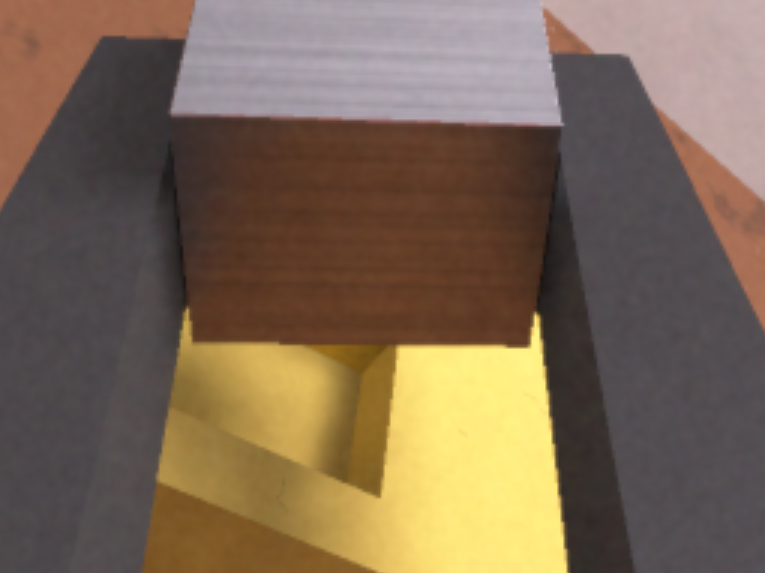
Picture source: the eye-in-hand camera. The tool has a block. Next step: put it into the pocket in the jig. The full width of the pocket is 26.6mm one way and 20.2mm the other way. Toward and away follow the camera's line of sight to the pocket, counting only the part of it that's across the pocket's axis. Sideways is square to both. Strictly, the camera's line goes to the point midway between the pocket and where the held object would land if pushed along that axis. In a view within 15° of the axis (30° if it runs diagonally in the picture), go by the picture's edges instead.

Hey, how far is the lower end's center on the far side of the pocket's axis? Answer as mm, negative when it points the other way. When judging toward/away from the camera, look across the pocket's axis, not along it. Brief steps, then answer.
Lower end at (365, 261), pocket at (263, 350)
Gap along the axis ≈ 14.5 mm
Pushed straight in, it lands at (281, 358)
Its miss has a component of 5.8 px away from the camera
Scale that way ≈ 7.9 px/mm
Offset = 5.8 / 7.9 = 0.7 mm
Answer: +0.7
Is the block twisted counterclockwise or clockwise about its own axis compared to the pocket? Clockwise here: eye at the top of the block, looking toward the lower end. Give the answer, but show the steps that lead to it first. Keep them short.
Across its lower end, its midline runs from (206, 257) to (520, 264)
Matched to the pocket, that would run from (208, 248) to (520, 273)
So it's rolled about 5° counterclockwise
Answer: counterclockwise
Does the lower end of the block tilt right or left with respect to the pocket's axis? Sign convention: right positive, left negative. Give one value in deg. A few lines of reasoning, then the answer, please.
Lower end at (365, 261)
20 mm back along its center line: (369, 59)
If it were straight, that would be at (502, 100)
The difference has a component of 127.1 px left
At about 13.58 px/mm, that's 127.1 / 13.58 = 9.4 mm
Its top leans asin(9.4 / 20) = 28° that way, so its lower end points right
Answer: +28
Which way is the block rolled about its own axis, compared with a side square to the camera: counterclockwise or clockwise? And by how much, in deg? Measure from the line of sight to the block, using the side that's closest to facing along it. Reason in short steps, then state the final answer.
Across its lower end, its midline runs from (206, 257) to (520, 264)
Square to the camera, that would run from (206, 257) to (520, 264)
So it's rolled about 0°
Answer: 0°
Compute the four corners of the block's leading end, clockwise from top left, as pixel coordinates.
(218, 183), (512, 190), (530, 348), (192, 344)
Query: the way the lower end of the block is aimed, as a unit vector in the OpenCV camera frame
[-0.08, 0.76, 0.65]
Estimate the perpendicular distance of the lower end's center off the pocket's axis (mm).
1.8 mm
